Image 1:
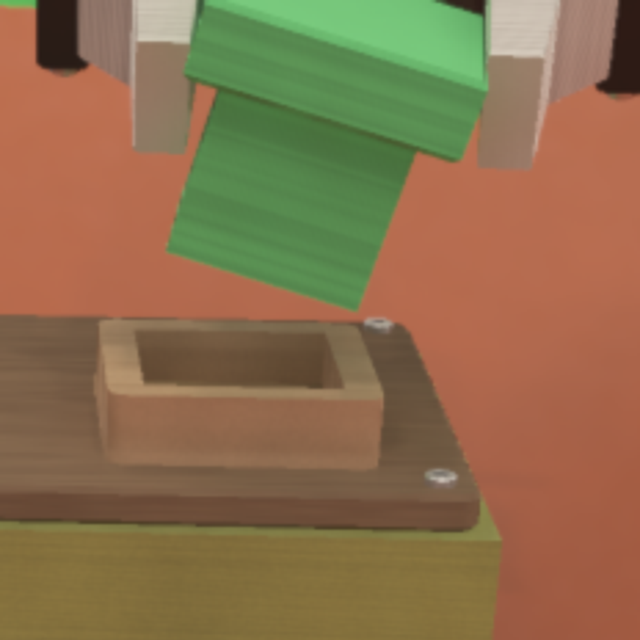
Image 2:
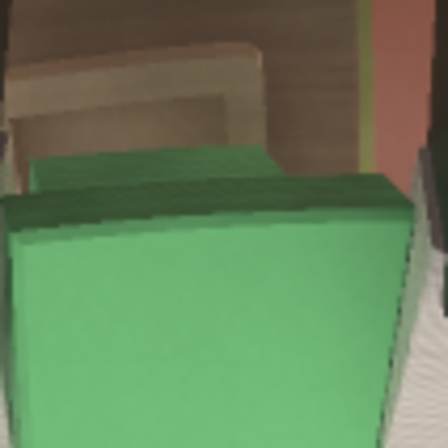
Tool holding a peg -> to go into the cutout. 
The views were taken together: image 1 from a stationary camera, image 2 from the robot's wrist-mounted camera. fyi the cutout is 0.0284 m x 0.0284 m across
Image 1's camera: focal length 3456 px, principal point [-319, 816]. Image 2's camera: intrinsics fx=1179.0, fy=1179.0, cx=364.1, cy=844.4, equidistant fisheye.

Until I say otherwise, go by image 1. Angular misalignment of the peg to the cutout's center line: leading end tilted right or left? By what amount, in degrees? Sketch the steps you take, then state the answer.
Leading end at [266, 253]
30 mm back along its center line: [336, 54]
If it were straight, that would be at [281, 42]
The difference has a component of 56.2 px right
At about 7.28 px/mm, that's 56.2 / 7.28 = 7.7 mm
Its tail end leans asin(7.7 / 30) = 15° that way, so its leading end points left
Final answer: 15° left

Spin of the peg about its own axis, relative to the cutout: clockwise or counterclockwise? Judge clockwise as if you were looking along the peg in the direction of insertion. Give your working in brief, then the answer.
Across its leading end, its midline runs from [172, 223] to [360, 282]
Matched to the cutout, that would run from [172, 227] to [359, 278]
So it's rolled about 7° clockwise
Final answer: Clockwise

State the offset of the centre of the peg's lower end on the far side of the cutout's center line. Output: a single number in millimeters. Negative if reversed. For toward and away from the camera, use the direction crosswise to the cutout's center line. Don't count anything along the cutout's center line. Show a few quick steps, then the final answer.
Image 1: leading end at [266, 253], cutout at [236, 358]
Image 2: leading end at [142, 252], cutout at [126, 200]
Let g be the gap along the axis, d the offset away from image 1's camera, and s the offset to the right in image 1
s ≈ 3.2 mm
In image 1 it looks 15.1 mm out along the axis: 0.96 g + 0.28 d = 15.1
In image 2 it looks 6.1 mm out along the axis: 0.34 g - 0.92 d - 0.22 s = 6.1
Solving: g = 16.1 mm, d = -1.4 mm
Final answer: -1.4

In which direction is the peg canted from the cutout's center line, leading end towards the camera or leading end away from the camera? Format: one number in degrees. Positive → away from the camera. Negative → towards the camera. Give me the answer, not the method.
3
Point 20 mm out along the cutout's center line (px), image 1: [245, 223]
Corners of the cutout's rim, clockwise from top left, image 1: [133, 329], [325, 332], [345, 389], [143, 384]
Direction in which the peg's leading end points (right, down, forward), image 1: [-0.25, 0.85, 0.47]
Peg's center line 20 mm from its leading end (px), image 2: [177, 321]
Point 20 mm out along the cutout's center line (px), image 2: [114, 253]
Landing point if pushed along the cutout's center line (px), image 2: [150, 210]
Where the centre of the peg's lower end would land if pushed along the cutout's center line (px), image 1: [258, 362]
